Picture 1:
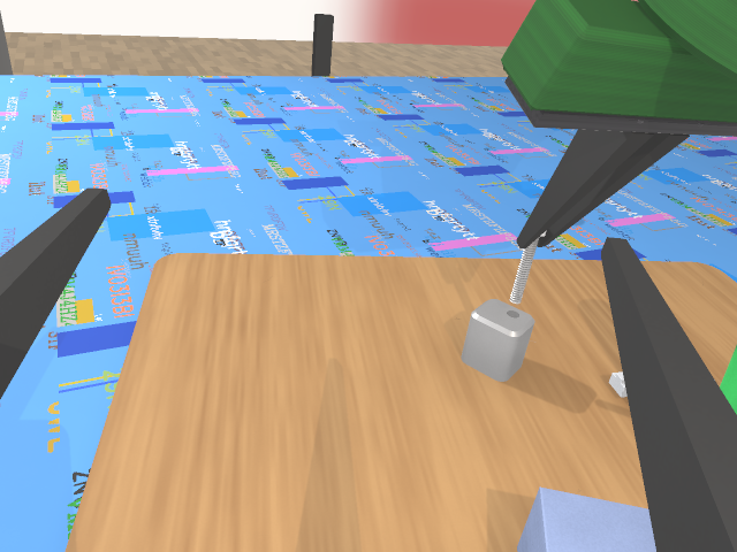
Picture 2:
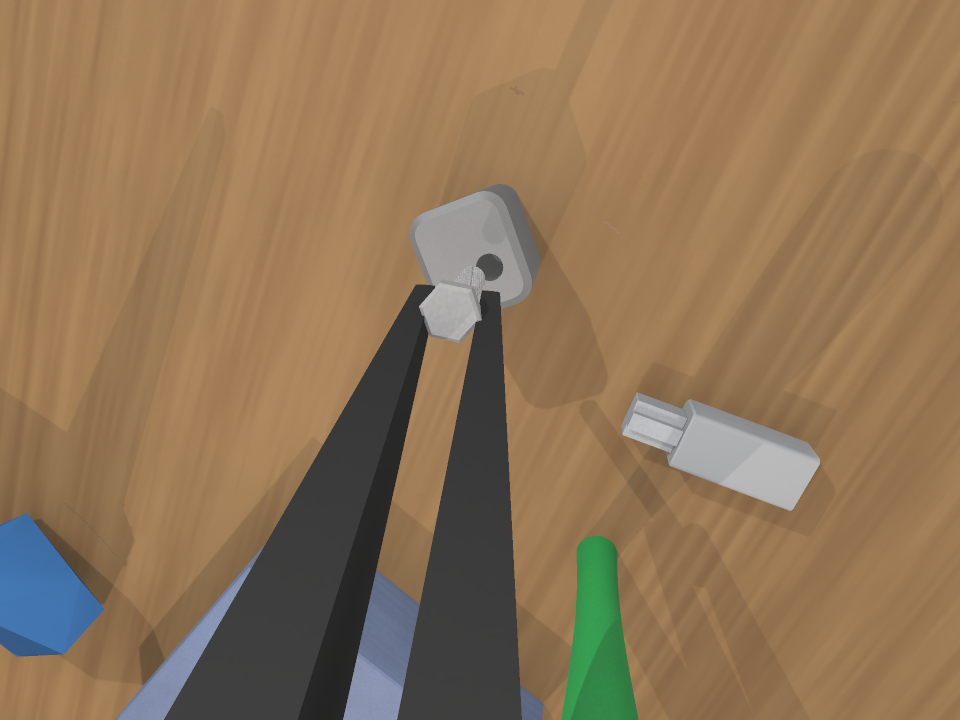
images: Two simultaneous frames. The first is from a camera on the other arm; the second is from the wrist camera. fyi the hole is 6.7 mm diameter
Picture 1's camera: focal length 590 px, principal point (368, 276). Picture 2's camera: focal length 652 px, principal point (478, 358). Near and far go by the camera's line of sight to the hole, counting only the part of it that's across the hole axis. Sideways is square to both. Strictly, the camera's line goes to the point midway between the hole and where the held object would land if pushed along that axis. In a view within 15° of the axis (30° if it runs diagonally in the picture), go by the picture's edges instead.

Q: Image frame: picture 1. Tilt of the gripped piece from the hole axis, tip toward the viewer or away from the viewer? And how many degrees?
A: toward, 6°

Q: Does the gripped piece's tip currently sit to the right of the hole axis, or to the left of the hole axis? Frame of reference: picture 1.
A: left

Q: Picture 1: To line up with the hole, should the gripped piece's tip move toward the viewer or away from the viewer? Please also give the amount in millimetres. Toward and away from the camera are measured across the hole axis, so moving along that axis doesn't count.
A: away, 3 mm

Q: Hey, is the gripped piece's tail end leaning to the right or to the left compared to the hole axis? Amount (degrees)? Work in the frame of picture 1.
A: 0°
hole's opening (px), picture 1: (513, 314)
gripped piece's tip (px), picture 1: (514, 301)
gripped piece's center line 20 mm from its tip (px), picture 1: (524, 266)
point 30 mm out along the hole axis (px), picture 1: (527, 264)
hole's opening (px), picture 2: (489, 267)
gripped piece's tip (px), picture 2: (472, 278)
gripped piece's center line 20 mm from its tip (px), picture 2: (463, 292)
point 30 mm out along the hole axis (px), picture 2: (468, 294)
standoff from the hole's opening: 9 mm
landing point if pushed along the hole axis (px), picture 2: (479, 271)
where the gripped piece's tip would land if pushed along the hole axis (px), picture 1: (510, 316)
